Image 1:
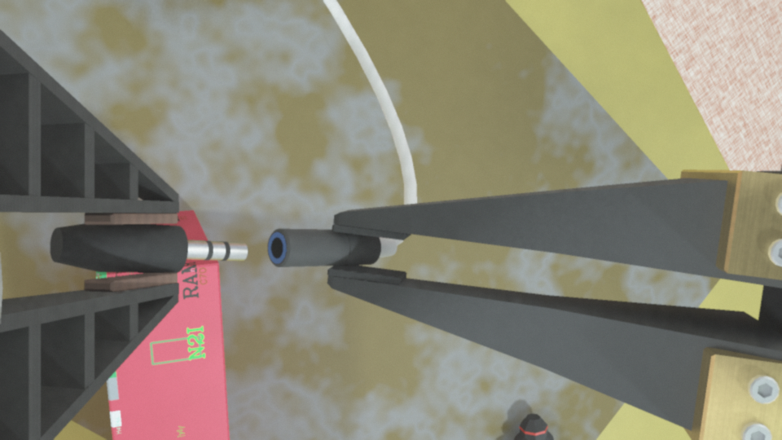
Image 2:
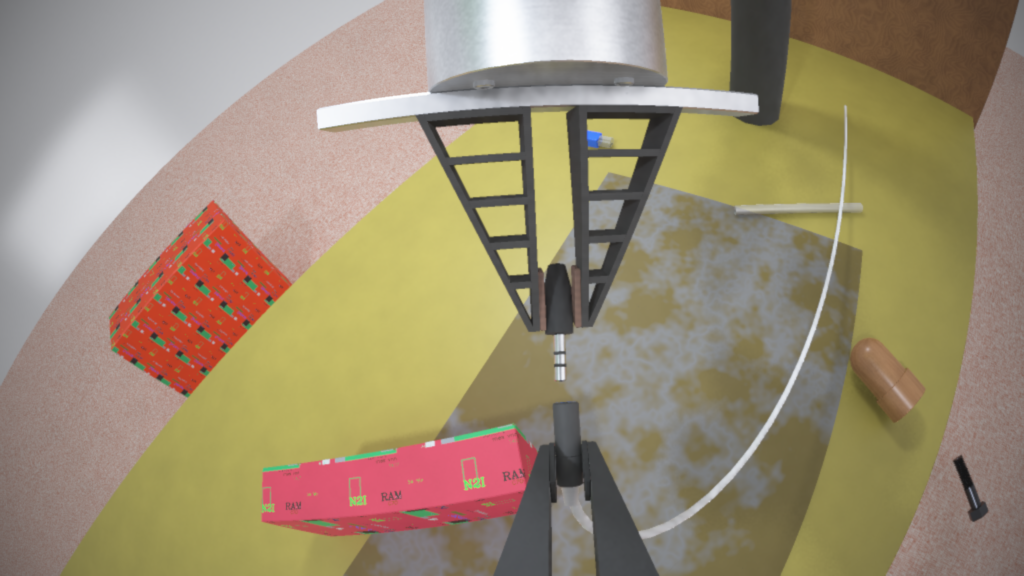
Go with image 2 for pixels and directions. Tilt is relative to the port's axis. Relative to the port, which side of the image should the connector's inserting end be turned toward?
Right
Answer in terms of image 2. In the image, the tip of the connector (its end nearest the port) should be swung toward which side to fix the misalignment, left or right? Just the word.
right
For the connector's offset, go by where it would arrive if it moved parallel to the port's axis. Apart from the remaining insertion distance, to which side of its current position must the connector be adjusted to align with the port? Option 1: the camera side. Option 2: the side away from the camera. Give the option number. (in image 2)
1
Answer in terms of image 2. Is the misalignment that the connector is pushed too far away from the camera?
Yes
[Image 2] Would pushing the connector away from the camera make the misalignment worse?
Yes
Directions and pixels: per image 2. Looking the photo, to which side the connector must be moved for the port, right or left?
Right
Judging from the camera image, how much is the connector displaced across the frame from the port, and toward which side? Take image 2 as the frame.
1.0 mm toward the left
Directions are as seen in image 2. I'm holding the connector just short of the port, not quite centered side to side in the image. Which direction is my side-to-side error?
Leftward.
